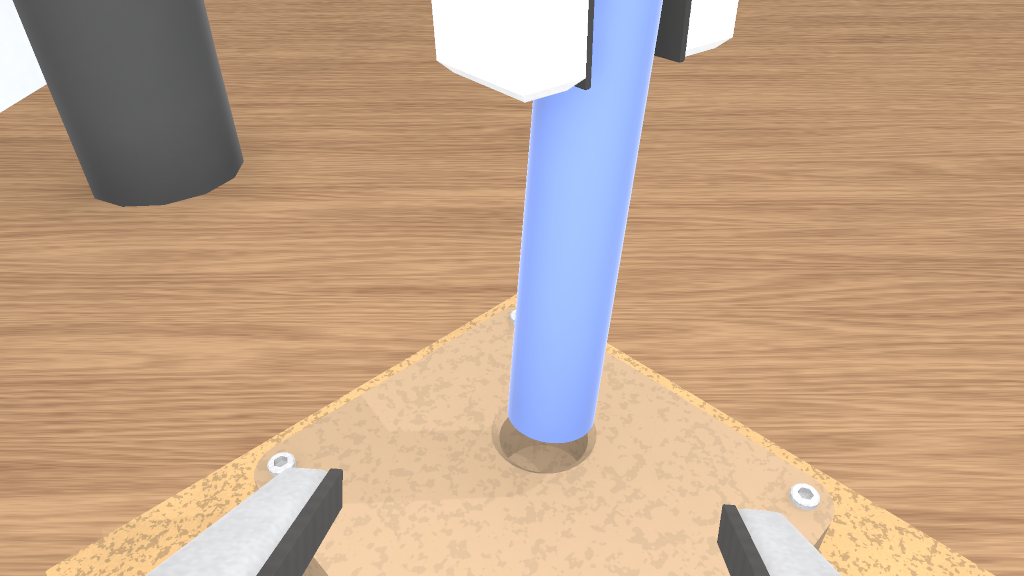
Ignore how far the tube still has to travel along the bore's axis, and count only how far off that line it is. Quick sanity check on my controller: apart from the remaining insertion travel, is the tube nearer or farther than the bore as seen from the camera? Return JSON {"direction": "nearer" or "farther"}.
{"direction": "nearer"}
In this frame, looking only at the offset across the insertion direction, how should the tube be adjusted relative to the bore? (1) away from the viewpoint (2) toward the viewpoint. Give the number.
1
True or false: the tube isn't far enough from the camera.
True
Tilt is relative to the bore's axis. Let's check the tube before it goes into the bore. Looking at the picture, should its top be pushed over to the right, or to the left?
Left
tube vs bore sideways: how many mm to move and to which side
1.2 mm, left
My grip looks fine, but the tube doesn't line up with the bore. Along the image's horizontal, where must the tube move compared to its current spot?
To the left of it.
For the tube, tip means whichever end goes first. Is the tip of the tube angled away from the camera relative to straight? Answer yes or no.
no
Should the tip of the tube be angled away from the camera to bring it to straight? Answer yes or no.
yes
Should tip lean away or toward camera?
away
